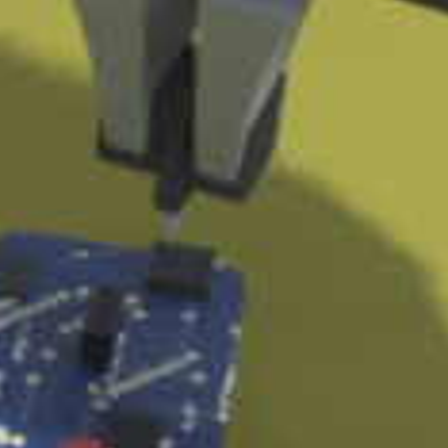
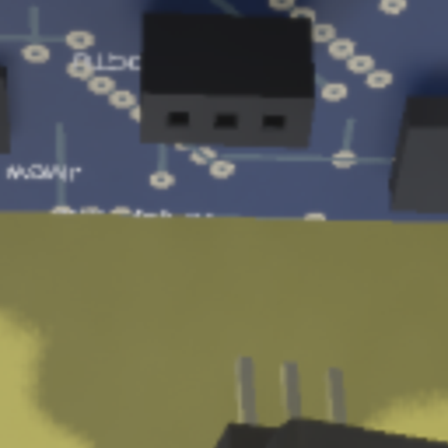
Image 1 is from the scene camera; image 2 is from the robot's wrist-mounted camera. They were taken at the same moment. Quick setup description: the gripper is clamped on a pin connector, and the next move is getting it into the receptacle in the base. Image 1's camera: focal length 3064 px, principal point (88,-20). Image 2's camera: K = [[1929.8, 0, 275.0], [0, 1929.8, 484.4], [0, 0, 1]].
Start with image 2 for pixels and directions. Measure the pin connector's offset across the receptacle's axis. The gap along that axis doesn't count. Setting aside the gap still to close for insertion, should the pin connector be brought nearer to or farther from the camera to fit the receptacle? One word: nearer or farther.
nearer
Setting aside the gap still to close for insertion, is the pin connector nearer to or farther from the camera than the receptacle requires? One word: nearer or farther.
farther
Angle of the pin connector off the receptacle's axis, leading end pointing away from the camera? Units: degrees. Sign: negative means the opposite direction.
0.9
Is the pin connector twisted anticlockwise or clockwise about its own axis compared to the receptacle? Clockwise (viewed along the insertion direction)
clockwise
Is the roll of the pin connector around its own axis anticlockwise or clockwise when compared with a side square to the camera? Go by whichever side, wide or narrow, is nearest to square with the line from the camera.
clockwise
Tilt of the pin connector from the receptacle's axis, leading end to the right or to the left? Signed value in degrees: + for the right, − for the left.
-2.0
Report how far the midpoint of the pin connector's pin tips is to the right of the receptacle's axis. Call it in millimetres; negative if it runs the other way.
4.0
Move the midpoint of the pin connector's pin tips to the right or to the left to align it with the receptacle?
left
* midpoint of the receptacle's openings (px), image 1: (104,308)
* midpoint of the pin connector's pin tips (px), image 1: (173,227)
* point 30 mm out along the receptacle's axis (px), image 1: (121,165)
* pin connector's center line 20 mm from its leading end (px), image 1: (184,126)
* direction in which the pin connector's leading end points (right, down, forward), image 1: [-0.07, 0.84, 0.54]
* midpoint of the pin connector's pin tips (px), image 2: (288,366)
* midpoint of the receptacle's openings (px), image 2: (226,121)
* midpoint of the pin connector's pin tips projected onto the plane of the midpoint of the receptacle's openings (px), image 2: (282,201)
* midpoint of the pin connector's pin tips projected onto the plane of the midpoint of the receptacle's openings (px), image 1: (164,298)
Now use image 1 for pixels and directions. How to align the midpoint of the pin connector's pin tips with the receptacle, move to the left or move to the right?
left
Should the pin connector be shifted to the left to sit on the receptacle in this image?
Yes
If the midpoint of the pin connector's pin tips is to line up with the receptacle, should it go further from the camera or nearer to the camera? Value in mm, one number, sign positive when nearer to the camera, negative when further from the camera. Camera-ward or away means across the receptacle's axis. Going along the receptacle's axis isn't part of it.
4.4
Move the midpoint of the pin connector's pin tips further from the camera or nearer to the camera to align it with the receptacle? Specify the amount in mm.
4.4 mm nearer
